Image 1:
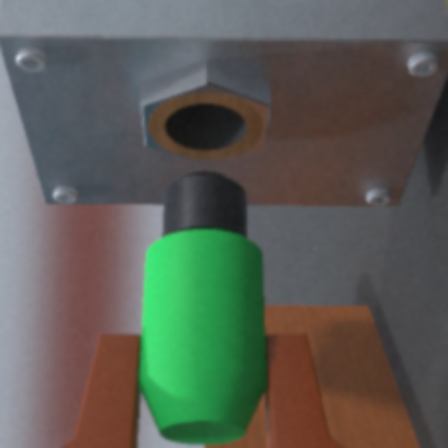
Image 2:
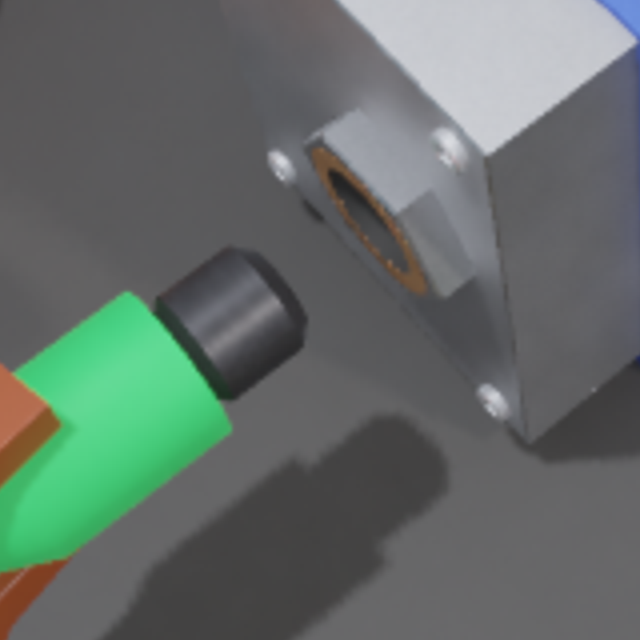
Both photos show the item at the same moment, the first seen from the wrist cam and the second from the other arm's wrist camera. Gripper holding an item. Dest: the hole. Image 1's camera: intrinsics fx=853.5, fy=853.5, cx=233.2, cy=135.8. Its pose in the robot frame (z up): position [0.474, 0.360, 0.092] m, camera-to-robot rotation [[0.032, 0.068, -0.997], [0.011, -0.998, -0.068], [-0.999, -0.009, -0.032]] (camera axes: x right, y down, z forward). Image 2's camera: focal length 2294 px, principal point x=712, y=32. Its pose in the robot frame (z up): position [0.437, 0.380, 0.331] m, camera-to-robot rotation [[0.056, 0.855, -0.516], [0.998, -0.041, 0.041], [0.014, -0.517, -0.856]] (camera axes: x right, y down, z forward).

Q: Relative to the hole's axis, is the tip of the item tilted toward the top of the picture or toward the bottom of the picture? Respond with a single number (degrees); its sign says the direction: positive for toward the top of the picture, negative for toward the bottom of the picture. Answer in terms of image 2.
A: 0
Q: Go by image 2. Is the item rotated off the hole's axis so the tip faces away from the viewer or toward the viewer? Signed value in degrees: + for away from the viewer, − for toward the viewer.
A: 0
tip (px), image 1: x=205, y=186
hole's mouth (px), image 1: x=205, y=127
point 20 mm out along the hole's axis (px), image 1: x=204, y=222
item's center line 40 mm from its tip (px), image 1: x=202, y=414
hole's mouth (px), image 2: x=369, y=221
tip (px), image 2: x=280, y=286
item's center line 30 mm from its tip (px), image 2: x=57, y=452
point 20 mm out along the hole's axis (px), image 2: x=227, y=327
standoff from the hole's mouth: 13 mm
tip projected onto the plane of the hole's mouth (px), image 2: x=367, y=220
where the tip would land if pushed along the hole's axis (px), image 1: x=206, y=128
